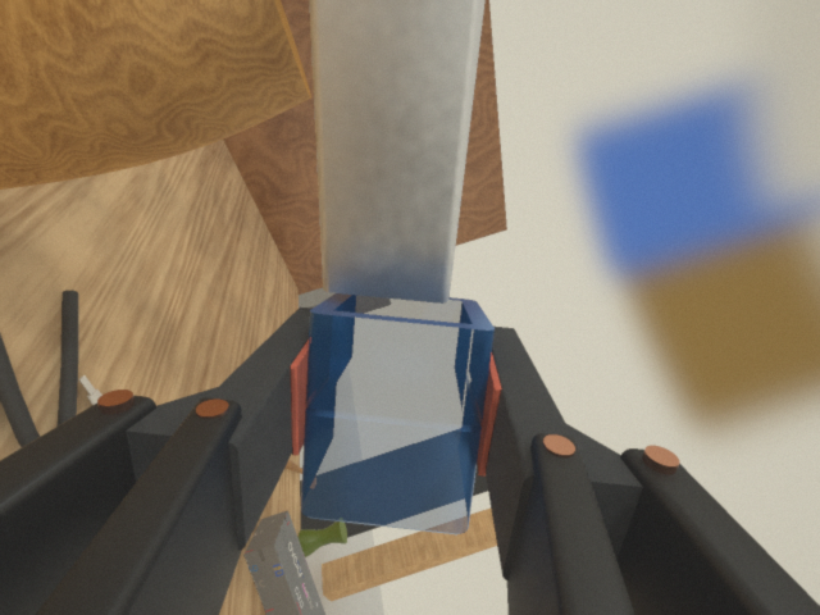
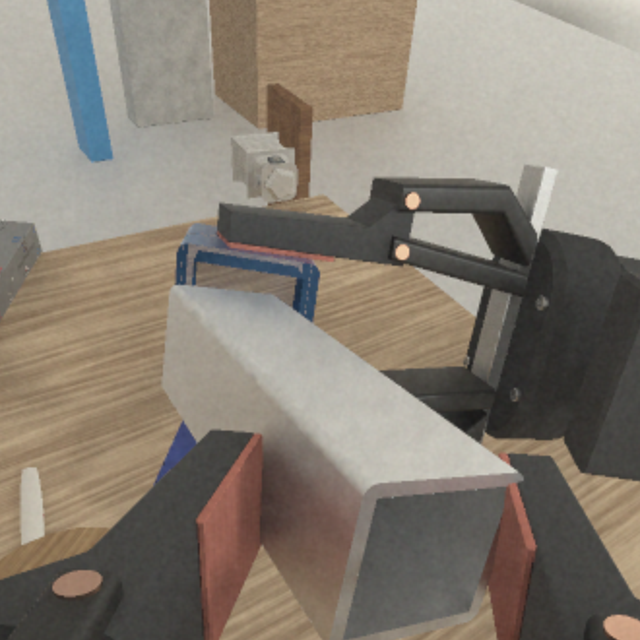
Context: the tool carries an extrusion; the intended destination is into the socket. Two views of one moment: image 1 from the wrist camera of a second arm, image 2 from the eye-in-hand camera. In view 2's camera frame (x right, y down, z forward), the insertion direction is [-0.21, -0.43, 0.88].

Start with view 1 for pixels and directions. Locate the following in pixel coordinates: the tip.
(392,271)
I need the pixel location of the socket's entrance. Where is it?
(406,305)
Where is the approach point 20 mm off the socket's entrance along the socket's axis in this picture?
(413,224)
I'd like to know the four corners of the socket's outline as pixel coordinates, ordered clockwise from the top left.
(332,310), (356,290), (461,300), (472,324)
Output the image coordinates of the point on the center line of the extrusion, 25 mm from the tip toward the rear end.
(397,173)
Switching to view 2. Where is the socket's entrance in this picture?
(244,322)
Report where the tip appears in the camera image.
(220,342)
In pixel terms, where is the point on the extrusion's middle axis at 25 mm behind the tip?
(251,374)
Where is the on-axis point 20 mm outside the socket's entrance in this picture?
(244,342)
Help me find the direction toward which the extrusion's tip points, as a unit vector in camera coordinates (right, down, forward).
[-0.50, -0.44, 0.74]
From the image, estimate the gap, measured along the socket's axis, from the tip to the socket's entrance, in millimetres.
8
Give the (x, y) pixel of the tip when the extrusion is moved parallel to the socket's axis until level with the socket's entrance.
(221,335)
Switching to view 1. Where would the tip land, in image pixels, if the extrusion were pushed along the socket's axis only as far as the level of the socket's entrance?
(390,299)
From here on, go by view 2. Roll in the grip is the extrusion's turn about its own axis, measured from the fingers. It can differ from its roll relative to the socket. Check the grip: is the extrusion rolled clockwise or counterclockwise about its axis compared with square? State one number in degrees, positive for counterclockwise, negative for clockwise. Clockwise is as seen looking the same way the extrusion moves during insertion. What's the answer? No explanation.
-10.7
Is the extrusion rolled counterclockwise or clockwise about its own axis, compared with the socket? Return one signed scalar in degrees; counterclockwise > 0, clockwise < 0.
-1.5
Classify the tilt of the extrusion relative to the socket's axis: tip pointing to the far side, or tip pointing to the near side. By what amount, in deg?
1.9° to the near side
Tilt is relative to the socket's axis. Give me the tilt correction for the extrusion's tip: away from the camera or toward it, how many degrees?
Away from the camera, 1.9°
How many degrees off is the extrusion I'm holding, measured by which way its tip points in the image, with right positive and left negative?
-18.7°
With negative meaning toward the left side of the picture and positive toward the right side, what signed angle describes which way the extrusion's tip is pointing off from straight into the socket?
-18.7°
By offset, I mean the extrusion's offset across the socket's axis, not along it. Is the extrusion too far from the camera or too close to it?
Too far from the camera, by 4 mm.
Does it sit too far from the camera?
Yes.
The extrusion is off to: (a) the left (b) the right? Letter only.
a
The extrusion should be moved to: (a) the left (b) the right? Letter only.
b
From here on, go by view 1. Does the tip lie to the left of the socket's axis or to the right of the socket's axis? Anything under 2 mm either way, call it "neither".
left
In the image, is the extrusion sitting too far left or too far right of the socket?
Left
